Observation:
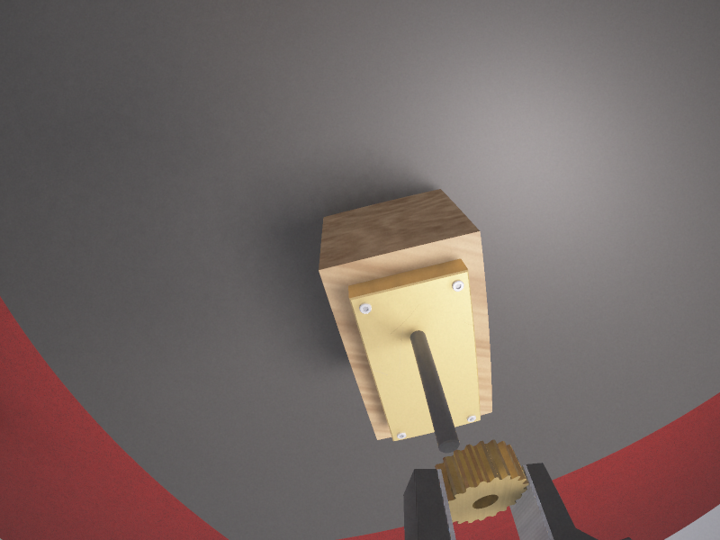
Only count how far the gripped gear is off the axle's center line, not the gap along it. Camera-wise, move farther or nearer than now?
Farther
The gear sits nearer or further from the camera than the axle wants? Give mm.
Nearer, 3.2 mm.
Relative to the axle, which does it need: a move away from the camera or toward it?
away
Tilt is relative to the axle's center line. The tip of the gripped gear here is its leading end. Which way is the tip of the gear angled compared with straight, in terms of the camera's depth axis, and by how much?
Toward the camera, 2°
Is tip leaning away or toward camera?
toward
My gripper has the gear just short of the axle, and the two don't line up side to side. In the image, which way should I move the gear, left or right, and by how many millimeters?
Left, 5.1 mm
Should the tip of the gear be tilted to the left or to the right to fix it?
The tip should be tilted to the right.
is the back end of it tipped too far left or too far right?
right
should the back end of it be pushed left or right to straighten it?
left
